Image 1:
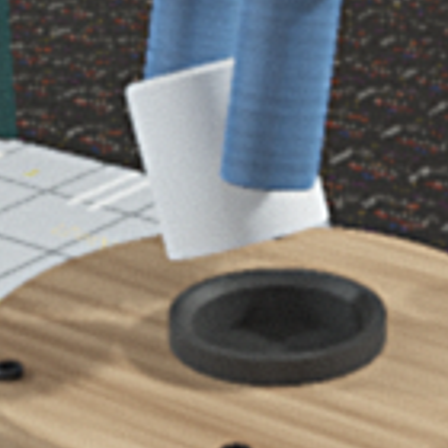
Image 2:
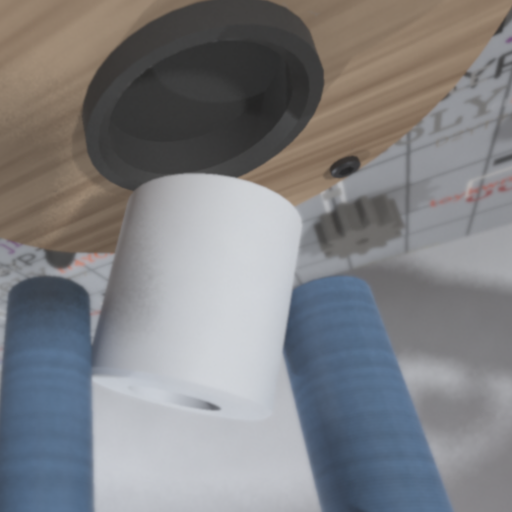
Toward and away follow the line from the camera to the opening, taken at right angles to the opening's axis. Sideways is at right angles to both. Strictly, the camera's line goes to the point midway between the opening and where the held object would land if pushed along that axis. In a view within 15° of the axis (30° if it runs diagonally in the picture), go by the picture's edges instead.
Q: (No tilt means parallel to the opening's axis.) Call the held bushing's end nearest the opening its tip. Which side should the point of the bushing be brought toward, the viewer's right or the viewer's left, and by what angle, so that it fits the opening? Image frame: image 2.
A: The viewer's left, 21.7°
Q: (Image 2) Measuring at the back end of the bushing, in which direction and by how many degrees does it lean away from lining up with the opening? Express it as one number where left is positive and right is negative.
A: +21.7°
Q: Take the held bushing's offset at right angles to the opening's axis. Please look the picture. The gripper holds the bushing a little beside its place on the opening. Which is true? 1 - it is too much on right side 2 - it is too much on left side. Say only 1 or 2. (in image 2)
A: 2
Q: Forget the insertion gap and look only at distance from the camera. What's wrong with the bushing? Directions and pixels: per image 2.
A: Too far from the camera.
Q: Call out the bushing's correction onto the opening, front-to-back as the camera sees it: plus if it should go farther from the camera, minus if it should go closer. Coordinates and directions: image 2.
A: -5.0 mm
